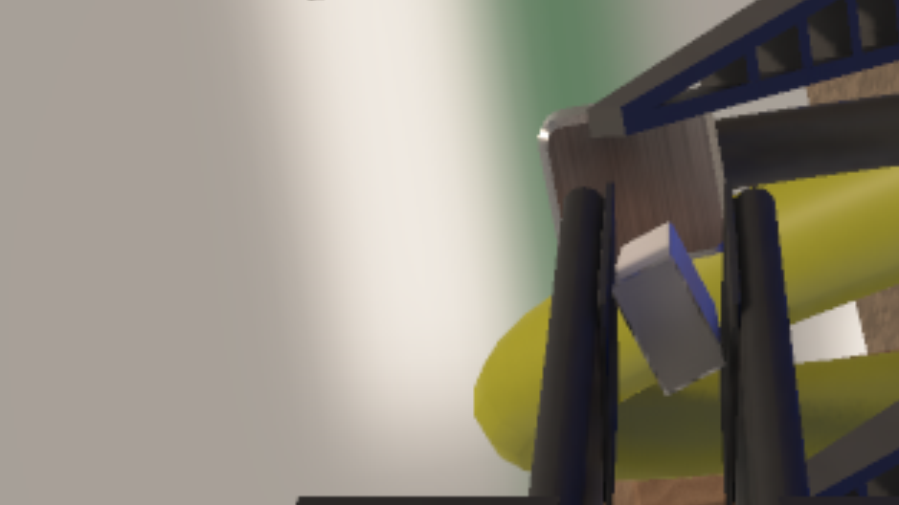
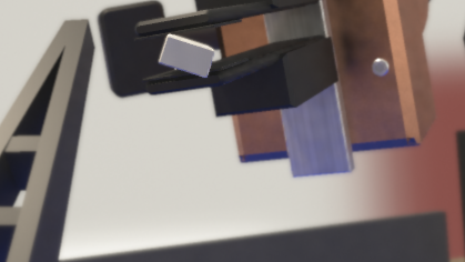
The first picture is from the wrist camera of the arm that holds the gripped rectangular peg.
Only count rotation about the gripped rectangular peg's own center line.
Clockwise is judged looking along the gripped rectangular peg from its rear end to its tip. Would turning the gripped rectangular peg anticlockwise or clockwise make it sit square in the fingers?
Clockwise
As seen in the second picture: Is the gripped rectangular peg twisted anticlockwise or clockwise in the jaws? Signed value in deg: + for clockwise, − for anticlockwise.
28
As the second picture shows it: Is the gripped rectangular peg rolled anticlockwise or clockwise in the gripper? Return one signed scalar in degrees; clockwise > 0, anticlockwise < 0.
28
